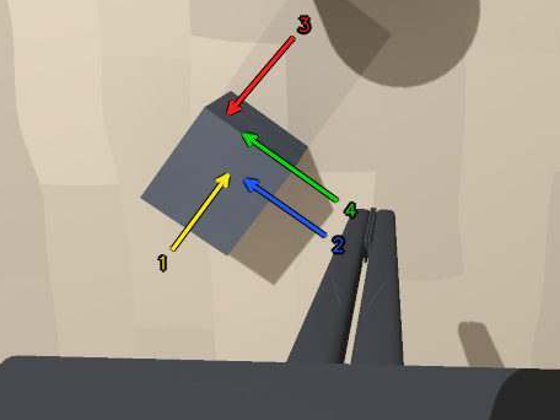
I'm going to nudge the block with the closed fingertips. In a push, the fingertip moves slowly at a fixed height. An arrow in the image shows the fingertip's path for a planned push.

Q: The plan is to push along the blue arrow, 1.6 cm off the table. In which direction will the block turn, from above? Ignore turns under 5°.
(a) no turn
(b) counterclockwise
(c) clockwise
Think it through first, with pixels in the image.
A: The push goes from (324, 235) to (246, 180).
In the image, it goes mostly left.
The center of mass is at (229, 170).
The push's line passes through the center of mass.
Pushing left, through the center of mass, slides it with almost no turn.
Answer: a
